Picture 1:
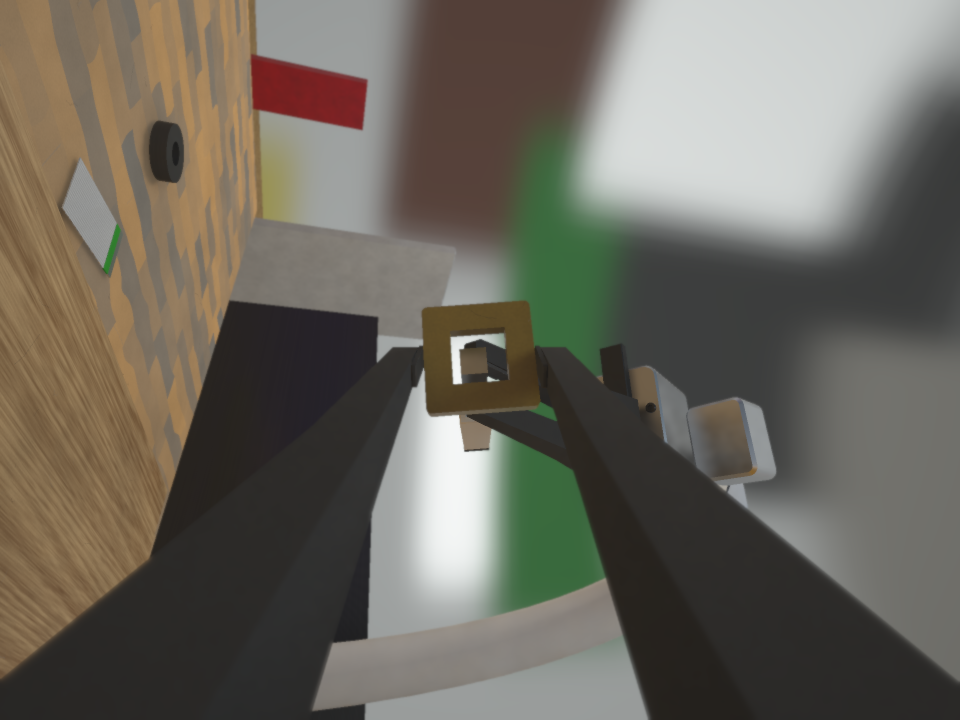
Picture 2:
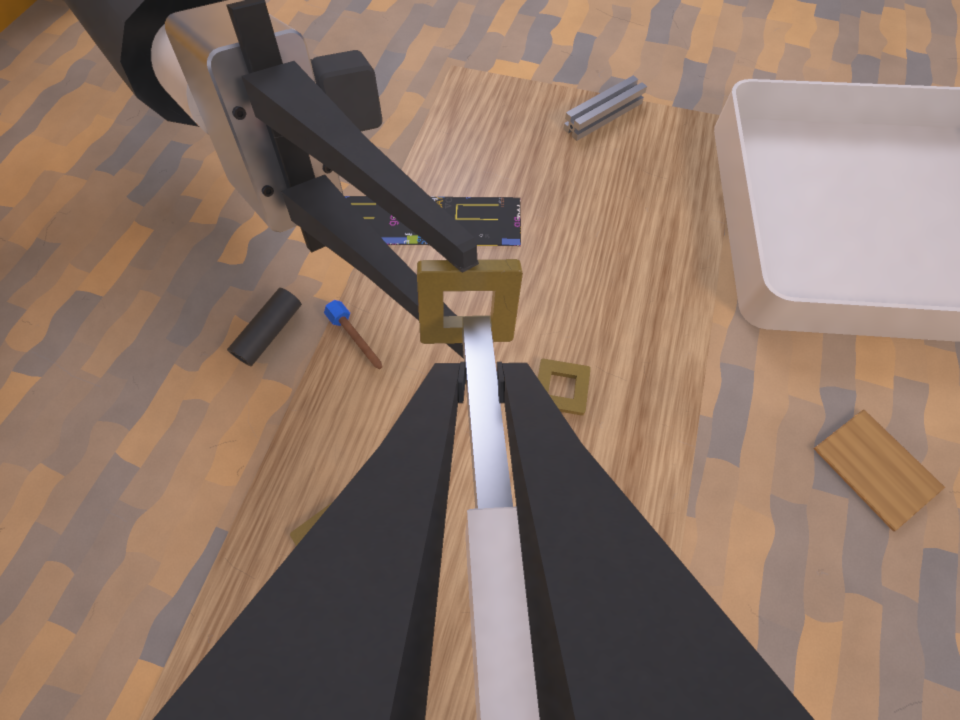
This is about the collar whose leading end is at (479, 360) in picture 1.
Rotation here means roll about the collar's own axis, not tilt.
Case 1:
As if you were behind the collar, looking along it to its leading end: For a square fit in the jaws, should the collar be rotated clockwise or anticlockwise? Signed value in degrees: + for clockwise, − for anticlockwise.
4
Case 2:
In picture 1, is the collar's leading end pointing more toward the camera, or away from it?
away
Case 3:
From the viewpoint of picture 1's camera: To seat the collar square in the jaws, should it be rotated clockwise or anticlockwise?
clockwise
